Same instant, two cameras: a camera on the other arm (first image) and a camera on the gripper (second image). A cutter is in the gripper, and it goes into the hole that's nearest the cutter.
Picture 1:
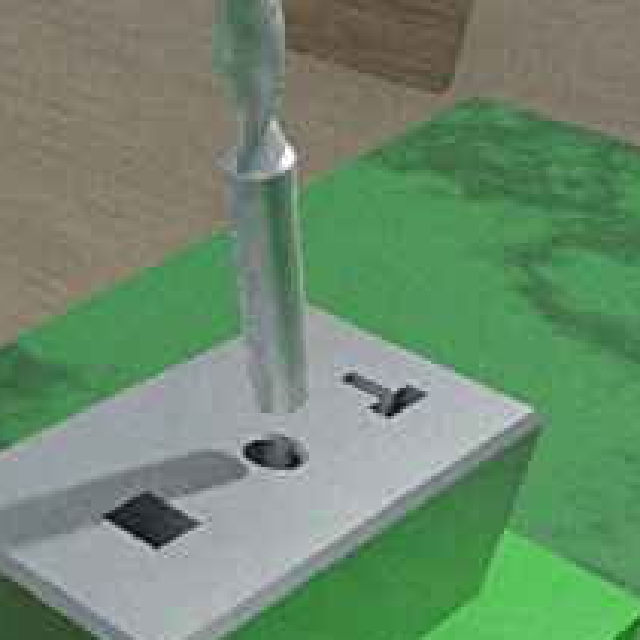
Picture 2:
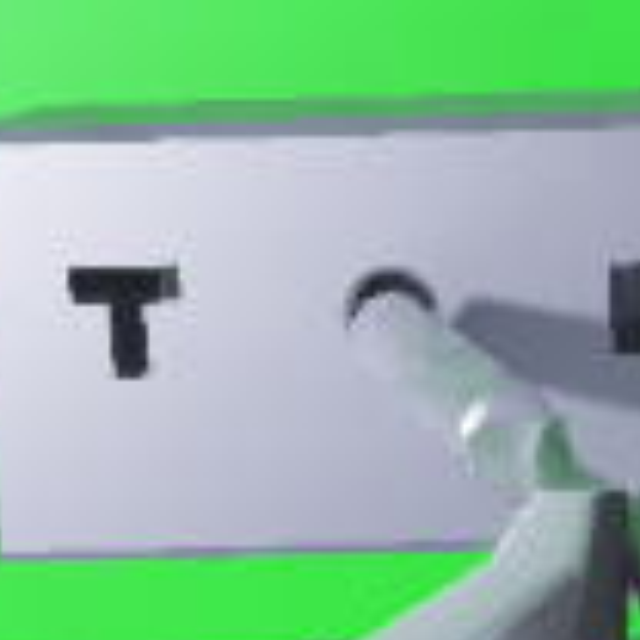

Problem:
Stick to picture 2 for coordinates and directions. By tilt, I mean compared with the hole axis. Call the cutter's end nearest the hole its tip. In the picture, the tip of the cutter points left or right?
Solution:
left
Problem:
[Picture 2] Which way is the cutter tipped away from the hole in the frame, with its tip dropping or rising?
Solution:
rising
